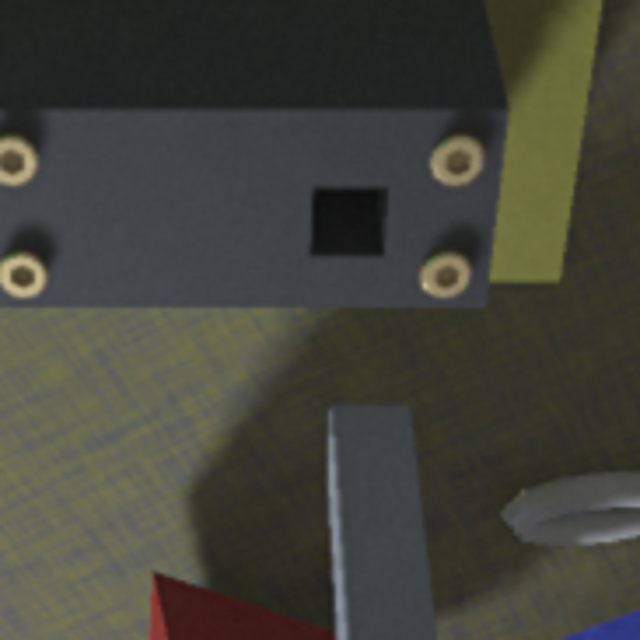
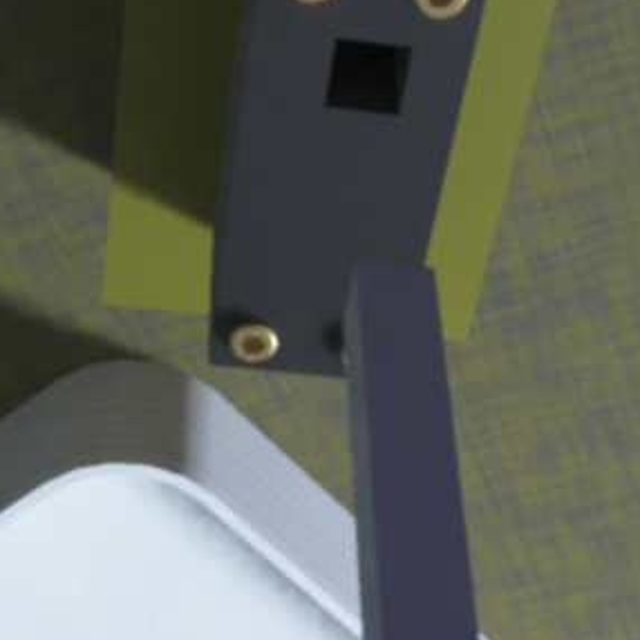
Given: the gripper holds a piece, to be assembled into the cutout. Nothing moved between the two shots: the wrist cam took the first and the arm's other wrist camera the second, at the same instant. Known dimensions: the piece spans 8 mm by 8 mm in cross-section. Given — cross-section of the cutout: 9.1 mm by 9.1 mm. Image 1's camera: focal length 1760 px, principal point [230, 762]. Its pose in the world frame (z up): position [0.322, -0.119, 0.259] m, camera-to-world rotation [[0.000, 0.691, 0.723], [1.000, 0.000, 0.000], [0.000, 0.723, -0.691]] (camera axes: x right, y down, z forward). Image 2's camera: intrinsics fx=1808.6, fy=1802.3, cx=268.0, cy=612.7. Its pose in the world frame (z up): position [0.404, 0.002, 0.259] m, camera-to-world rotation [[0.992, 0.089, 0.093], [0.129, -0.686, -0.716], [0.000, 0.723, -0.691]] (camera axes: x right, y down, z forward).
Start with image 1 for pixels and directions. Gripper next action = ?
It's lined up and straight, so guide it straight in.

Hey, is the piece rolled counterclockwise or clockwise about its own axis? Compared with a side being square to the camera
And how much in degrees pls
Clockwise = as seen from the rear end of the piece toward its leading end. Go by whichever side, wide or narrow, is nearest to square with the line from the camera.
7° clockwise
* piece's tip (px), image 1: [368, 438]
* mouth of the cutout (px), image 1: [348, 223]
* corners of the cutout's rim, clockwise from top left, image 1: [312, 187], [389, 187], [384, 257], [309, 257]
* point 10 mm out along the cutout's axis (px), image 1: [352, 267]
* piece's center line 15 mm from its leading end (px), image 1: [376, 531]
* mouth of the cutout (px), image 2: [367, 77]
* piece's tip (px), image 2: [388, 295]
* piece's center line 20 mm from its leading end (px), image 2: [399, 424]
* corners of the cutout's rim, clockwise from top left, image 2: [335, 37], [413, 47], [399, 115], [323, 107]
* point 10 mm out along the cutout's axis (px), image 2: [371, 122]
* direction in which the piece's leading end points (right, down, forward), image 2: [-0.01, -0.72, 0.69]
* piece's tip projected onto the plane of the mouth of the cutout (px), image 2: [371, 77]
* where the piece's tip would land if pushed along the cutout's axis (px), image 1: [348, 226]
